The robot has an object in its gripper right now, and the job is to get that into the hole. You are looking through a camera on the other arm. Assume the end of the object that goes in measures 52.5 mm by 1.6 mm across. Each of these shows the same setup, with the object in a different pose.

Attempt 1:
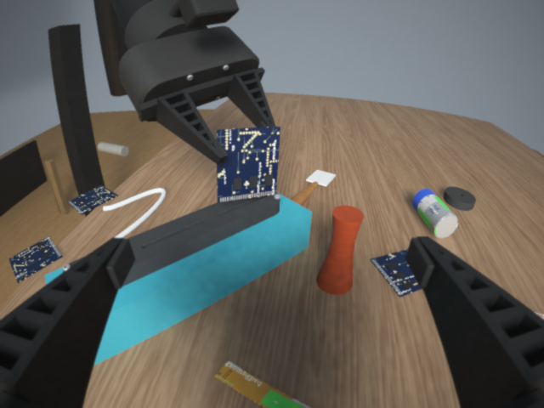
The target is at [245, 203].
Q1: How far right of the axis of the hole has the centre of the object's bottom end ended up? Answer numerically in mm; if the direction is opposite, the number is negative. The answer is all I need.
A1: 2
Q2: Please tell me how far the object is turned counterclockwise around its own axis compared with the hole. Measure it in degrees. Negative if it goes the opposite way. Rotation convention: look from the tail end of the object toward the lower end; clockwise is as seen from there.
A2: -17
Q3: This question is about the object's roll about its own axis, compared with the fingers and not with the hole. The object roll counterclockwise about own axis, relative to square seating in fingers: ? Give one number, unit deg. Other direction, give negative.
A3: -16
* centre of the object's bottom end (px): [247, 198]
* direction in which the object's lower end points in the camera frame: [-0.06, 0.89, 0.45]

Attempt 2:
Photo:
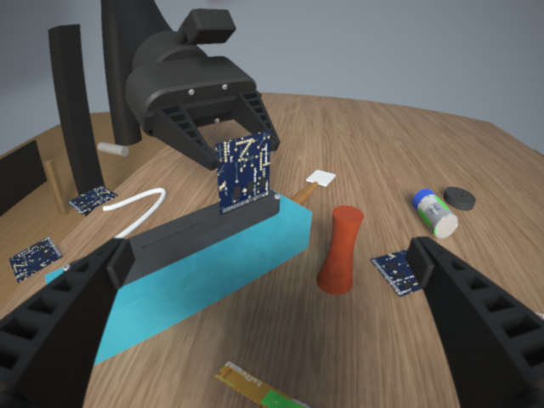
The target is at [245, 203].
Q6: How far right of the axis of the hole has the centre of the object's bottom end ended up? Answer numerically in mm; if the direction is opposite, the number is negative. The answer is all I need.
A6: 0
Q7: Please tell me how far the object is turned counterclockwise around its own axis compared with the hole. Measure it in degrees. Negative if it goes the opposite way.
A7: 0
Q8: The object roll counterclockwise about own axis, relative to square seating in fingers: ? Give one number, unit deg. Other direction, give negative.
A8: 0
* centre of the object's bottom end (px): [245, 203]
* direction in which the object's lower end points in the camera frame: [-0.02, 0.86, 0.52]

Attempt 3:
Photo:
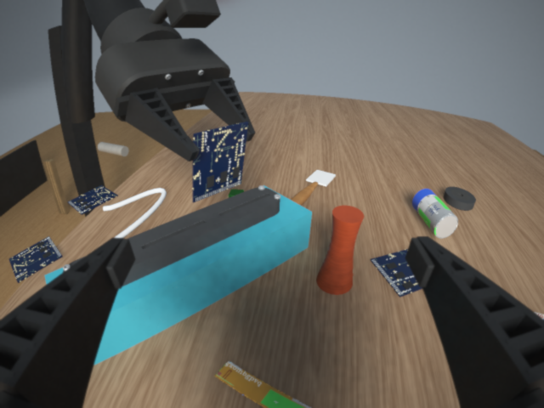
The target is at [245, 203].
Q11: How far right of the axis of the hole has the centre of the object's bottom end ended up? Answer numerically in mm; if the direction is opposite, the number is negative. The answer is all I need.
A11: -24
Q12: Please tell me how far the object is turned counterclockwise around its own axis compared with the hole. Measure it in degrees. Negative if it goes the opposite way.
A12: 5
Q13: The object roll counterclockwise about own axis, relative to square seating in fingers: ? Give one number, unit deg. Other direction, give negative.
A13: -4
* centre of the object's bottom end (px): [218, 192]
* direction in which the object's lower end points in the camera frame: [-0.15, 0.81, 0.57]

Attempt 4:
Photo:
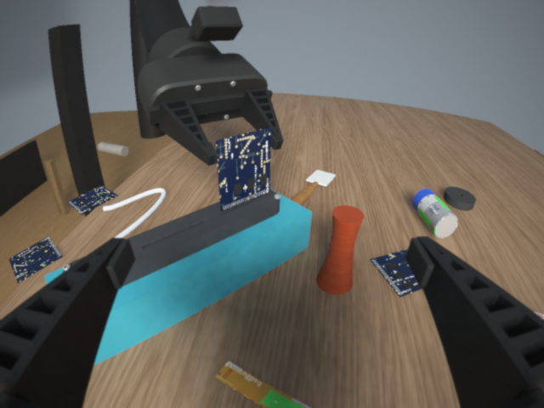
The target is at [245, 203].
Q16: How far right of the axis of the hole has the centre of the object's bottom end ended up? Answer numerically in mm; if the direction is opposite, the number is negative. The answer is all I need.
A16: 0
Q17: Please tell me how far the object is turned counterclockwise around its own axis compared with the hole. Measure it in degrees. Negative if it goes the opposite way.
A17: 0
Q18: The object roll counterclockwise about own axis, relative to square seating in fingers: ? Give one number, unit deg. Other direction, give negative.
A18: 7
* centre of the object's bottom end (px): [246, 200]
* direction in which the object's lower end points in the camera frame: [-0.02, 0.86, 0.52]
